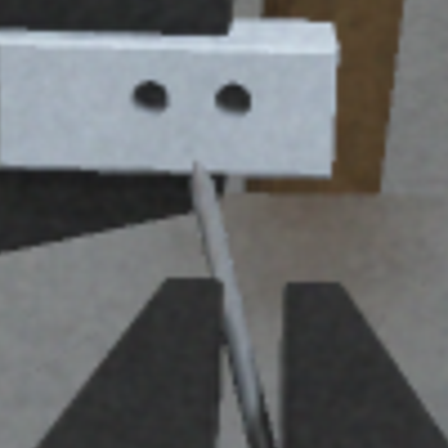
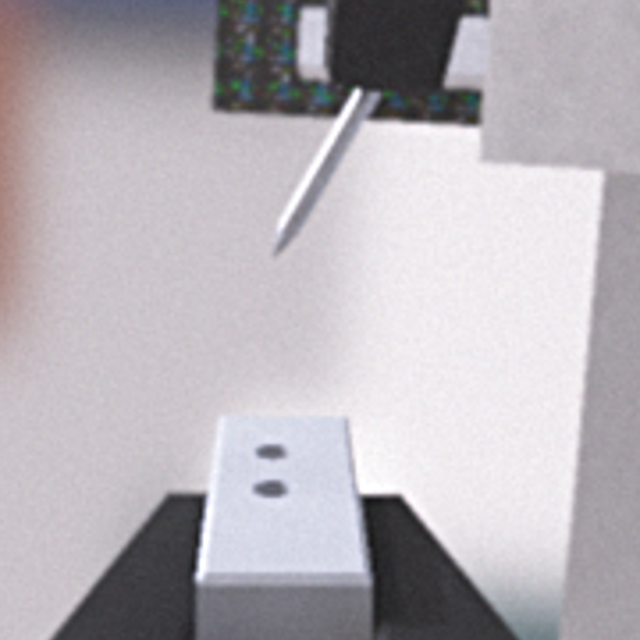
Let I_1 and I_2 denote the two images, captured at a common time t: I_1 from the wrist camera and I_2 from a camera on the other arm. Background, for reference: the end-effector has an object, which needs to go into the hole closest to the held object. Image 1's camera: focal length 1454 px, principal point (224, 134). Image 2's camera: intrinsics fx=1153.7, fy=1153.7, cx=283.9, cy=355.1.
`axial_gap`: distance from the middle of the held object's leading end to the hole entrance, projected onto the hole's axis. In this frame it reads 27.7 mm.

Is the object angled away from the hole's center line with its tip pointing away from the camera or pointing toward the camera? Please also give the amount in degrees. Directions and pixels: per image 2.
Toward, 14°

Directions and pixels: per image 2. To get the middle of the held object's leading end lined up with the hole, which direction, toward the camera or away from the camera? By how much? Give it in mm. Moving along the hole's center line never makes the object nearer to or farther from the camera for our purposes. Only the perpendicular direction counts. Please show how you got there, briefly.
Image 2: tip at (272, 257), hole at (272, 451)
Image 1: tip at (195, 159), hole at (233, 101)
Let g be the gap along the axis, d the offset away from image 2's camera, and s the offset to the right in image 2
s ≈ 0.0 mm
In image 2 it looks 23.8 mm out along the axis: 0.92 g + 0.4 d = 23.8
In image 1 it looks -3.9 mm across the axis (right is positive): 1.0 d + 0.07 s = -3.9
Solving: g = 27.6 mm, d = -3.9 mm
=> Away, 3.9 mm

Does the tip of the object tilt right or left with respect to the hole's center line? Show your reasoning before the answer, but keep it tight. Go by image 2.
Tip at (272, 257)
20 mm back along its center line: (355, 114)
If it were straight, that would be at (271, 90)
The difference has a component of 85.0 px right
At about 8.38 px/mm, that's 85.0 / 8.38 = 10.1 mm
Its tail end leans asin(10.1 / 20) = 30° that way, so its tip points left
=> Left
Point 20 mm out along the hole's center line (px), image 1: (229, 142)
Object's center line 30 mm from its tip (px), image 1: (243, 368)
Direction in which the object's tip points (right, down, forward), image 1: [-0.18, -0.72, 0.67]
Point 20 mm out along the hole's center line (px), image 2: (272, 308)
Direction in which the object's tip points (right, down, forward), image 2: [-0.51, 0.86, 0.07]
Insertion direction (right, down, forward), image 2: [0.00, 0.95, 0.32]
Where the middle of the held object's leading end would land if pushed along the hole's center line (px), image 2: (273, 463)
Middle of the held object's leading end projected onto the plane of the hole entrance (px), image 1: (205, 101)

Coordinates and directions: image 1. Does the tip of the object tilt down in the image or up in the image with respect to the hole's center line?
Up

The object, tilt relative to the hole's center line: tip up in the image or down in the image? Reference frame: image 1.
Up
